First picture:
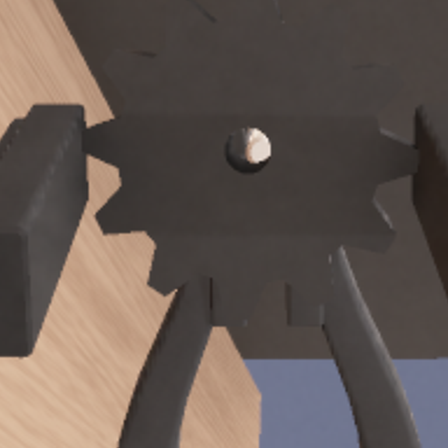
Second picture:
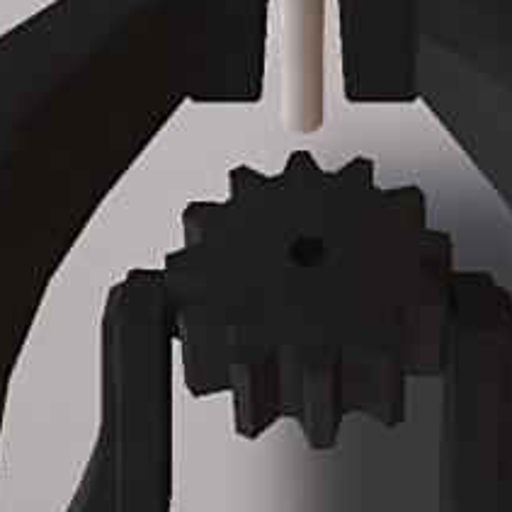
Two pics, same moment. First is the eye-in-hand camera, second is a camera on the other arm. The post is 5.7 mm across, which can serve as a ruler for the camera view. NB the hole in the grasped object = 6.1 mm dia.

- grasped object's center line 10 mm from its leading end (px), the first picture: (249, 147)
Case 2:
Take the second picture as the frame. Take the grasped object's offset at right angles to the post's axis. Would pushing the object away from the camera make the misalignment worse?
Yes
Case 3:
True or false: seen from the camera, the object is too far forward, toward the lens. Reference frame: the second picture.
False
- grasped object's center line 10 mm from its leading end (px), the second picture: (310, 298)
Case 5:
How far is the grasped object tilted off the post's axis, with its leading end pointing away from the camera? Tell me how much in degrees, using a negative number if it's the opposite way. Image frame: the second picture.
1
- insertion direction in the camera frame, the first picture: [0.04, 0.02, 1.00]
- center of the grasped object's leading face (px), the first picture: (253, 141)
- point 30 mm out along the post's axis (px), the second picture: (303, 278)
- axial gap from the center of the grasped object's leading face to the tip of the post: 28.5 mm
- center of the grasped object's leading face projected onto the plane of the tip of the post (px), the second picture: (309, 104)
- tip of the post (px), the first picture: (262, 152)
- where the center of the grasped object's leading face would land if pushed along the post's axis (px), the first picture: (257, 129)
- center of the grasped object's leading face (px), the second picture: (308, 251)
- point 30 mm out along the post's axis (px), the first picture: (259, 169)
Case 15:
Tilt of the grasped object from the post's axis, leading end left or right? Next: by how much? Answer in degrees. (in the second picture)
2° left
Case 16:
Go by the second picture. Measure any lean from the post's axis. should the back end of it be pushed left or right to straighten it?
left
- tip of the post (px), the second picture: (303, 123)
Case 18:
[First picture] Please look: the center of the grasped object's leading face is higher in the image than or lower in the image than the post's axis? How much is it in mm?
3.9 mm higher
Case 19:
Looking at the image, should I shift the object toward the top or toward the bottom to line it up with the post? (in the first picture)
Shift it toward the bottom of the image.
